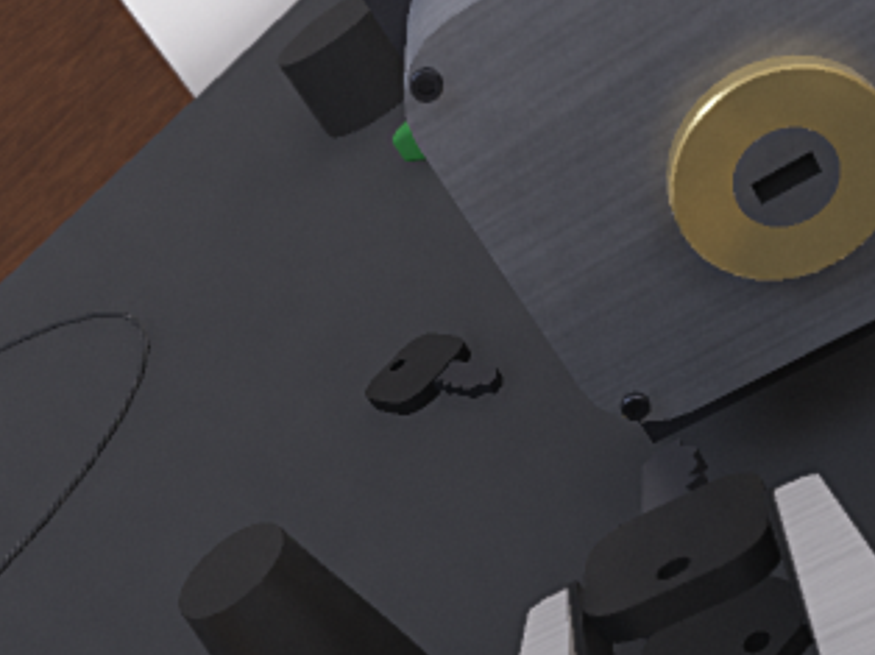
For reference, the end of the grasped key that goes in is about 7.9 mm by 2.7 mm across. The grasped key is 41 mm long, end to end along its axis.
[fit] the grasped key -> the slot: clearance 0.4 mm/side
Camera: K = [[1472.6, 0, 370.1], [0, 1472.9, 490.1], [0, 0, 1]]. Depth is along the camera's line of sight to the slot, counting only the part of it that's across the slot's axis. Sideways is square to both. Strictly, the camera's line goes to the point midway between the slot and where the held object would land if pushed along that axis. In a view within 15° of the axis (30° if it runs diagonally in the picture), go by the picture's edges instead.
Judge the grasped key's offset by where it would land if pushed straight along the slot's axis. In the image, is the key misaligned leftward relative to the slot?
Yes
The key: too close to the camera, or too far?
Too far
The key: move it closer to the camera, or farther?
Closer
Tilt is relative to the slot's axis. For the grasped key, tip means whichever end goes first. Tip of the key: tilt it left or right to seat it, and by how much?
Left by 3°
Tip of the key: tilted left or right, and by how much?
Right by 3°
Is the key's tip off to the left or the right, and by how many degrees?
The right, 3°
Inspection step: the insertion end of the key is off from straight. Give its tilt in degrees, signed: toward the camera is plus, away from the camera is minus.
-13°
